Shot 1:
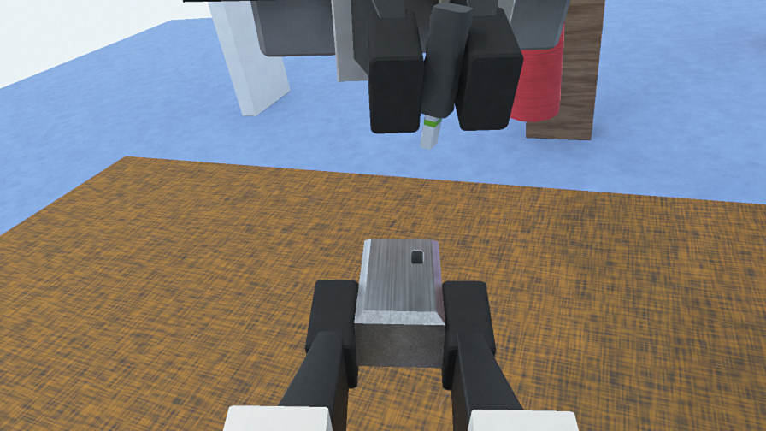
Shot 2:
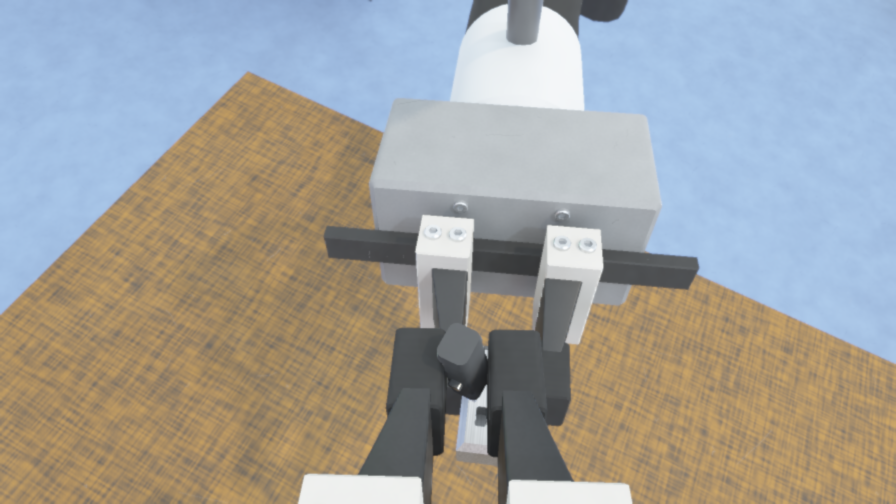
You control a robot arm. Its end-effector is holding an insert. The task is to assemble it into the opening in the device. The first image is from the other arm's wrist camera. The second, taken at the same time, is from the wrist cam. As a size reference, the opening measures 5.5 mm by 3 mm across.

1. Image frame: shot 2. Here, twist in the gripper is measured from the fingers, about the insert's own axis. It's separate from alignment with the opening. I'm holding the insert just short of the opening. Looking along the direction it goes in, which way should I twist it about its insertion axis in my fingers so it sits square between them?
Counterclockwise
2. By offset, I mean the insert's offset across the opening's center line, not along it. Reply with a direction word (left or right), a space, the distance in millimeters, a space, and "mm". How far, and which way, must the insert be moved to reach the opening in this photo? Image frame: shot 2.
right 2.1 mm
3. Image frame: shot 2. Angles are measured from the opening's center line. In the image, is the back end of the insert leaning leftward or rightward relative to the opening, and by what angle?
Leftward, 7°
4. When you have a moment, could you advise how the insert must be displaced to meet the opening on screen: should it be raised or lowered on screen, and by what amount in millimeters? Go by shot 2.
Raised, 2.0 mm
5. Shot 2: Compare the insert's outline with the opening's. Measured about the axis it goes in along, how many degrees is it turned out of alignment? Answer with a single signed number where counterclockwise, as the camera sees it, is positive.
-22 degrees
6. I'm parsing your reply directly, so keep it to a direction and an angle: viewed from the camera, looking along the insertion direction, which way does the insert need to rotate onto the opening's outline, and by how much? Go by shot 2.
counterclockwise 22°
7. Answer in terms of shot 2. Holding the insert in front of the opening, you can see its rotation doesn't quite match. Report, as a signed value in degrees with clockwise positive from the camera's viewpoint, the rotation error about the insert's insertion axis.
+22 degrees
